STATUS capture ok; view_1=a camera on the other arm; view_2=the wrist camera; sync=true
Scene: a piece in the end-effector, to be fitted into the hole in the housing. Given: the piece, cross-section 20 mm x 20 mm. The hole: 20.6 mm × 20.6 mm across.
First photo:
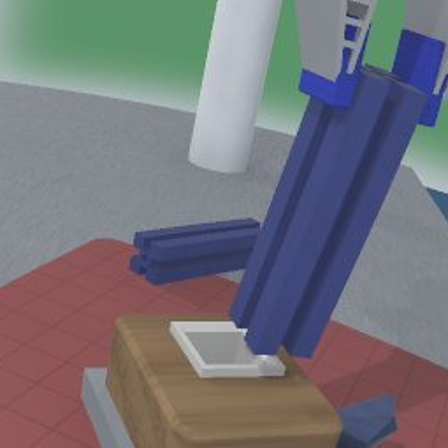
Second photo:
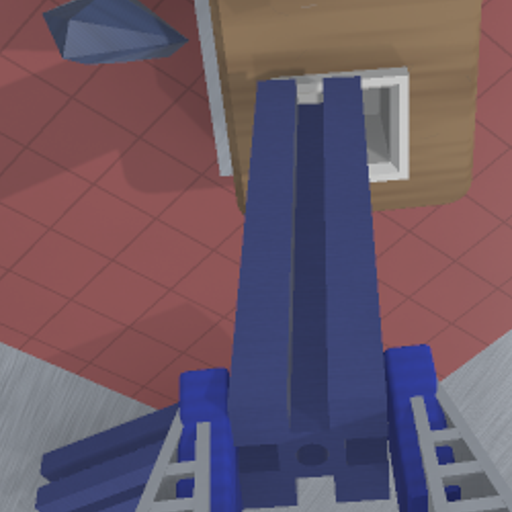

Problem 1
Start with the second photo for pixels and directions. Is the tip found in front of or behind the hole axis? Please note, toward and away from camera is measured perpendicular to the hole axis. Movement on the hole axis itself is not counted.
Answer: In front
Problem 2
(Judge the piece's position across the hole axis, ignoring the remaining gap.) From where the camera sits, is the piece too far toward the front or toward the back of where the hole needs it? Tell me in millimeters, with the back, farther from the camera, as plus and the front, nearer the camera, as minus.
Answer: -11.8 mm
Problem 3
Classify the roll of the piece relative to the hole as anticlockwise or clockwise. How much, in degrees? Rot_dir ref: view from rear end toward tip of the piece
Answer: 0 degrees
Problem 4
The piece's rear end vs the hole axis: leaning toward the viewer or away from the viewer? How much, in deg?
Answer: Toward, 6 degrees
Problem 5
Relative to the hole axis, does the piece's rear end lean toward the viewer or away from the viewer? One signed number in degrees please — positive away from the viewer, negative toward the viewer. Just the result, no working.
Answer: -6
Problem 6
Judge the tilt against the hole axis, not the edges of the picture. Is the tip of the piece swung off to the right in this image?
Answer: Yes.
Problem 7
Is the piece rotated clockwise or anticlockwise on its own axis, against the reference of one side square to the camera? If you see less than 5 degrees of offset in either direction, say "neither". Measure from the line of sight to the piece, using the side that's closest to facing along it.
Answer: neither
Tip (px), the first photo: (269, 335)
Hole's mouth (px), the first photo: (227, 343)
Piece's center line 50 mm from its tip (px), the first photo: (331, 187)
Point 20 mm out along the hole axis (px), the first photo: (241, 286)
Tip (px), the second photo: (312, 122)
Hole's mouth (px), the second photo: (343, 134)
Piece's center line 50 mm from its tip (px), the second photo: (312, 285)
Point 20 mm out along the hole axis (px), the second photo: (353, 195)
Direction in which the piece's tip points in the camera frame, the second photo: [-0.08, -0.55, 0.83]
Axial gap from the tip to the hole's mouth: 0.0096 m
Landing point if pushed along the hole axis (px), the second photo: (308, 94)
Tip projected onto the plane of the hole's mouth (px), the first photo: (261, 362)
